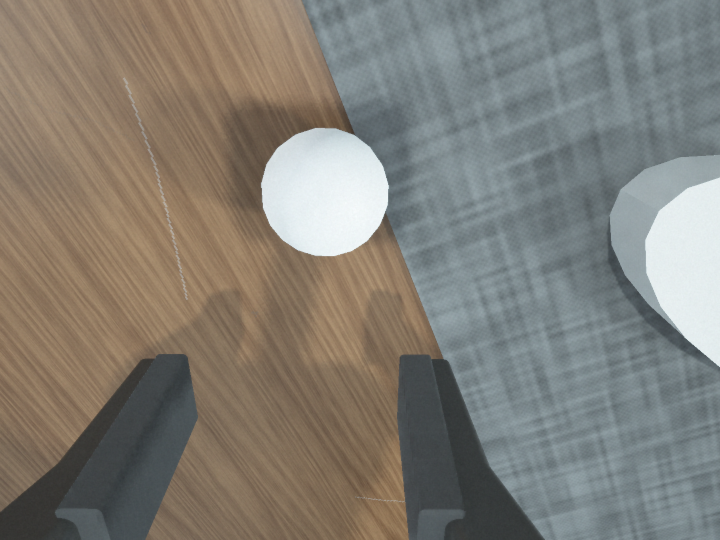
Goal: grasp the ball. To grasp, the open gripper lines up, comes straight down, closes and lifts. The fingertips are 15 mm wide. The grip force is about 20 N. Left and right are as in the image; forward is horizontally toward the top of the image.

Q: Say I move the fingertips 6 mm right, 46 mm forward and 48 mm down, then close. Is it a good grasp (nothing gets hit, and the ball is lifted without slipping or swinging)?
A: No

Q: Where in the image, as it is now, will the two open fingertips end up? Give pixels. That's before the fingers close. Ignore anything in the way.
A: (246, 132) and (412, 132)

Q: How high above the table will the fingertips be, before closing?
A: 23 mm
